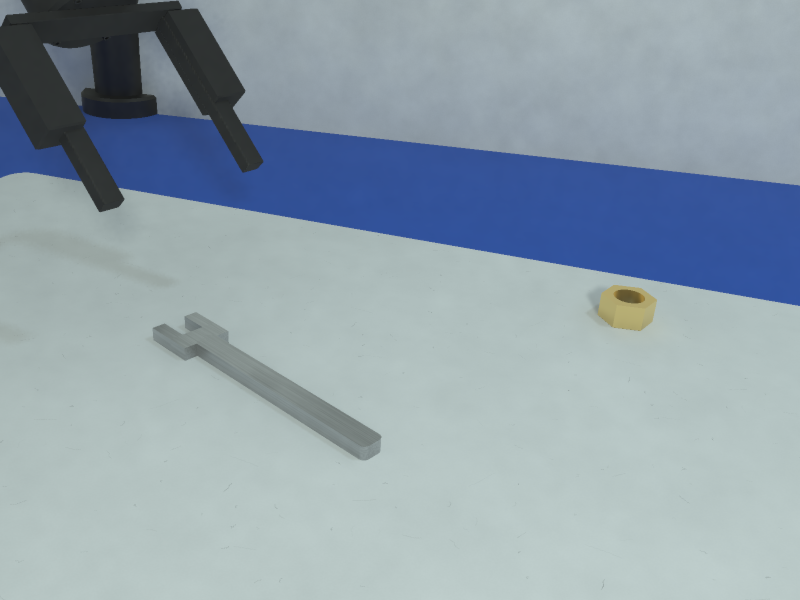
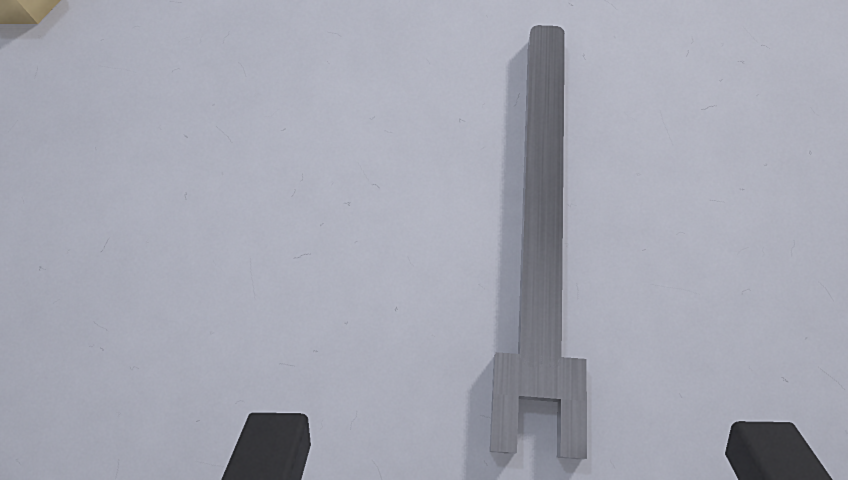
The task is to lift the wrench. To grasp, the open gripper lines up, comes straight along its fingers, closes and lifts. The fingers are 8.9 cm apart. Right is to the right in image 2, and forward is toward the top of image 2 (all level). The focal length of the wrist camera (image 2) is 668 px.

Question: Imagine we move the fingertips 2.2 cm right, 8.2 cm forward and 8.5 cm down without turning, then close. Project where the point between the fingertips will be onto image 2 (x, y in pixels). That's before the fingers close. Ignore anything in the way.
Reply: [542, 223]

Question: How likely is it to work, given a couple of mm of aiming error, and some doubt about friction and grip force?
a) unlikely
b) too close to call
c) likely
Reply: c
